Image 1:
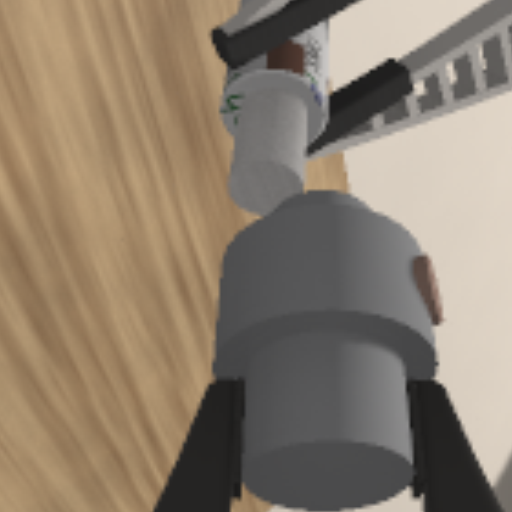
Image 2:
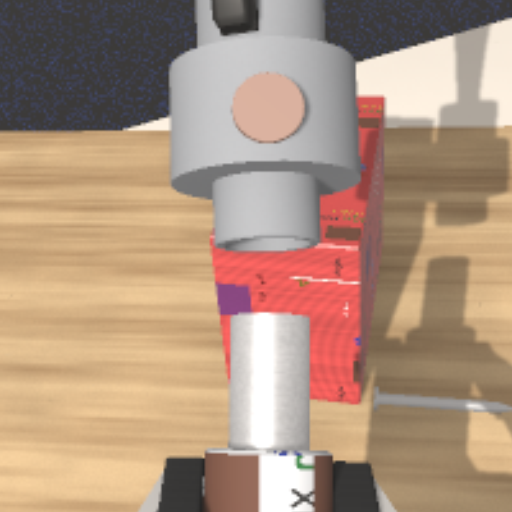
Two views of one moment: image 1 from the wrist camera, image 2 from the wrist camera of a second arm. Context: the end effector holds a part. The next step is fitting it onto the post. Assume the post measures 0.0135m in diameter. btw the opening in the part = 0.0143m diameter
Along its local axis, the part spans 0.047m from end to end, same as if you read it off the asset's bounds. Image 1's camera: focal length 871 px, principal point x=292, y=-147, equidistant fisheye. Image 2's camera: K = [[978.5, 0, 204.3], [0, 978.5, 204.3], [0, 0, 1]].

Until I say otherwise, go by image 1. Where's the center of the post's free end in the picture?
x=265, y=189

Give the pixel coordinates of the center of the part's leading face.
x=321, y=225

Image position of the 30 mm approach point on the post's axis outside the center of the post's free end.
x=252, y=318

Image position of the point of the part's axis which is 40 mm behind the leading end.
x=326, y=432

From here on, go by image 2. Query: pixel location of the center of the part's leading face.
x=267, y=245

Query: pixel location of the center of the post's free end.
x=270, y=317

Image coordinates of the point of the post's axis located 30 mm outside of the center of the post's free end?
x=272, y=149

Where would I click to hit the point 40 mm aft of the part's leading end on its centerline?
x=260, y=15

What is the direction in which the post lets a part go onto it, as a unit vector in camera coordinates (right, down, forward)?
[-0.03, 0.98, -0.22]

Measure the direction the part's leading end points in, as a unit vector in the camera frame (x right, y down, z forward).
[0.02, 0.98, -0.19]

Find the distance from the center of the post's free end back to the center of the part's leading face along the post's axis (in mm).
10.8 mm

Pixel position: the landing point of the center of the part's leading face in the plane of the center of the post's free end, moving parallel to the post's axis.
x=266, y=310

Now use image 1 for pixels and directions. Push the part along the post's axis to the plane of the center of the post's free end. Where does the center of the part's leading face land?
x=322, y=182

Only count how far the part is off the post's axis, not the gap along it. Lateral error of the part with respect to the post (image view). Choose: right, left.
Right

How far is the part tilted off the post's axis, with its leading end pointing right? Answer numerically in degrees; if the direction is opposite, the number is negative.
-2

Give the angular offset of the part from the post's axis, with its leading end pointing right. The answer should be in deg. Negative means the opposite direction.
-2

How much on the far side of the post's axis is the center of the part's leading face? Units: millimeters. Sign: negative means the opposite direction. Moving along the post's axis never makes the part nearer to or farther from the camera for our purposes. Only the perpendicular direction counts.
-2.4

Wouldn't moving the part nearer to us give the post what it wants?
No

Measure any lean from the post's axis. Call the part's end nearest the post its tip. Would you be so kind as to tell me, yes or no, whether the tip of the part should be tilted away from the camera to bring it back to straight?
Yes

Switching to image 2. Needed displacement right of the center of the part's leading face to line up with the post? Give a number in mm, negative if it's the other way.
+0.6

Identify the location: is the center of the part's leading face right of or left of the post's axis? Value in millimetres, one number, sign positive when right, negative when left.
-0.6

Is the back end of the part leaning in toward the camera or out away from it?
toward

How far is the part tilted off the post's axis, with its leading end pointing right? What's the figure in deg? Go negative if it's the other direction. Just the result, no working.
+3

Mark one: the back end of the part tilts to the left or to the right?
left
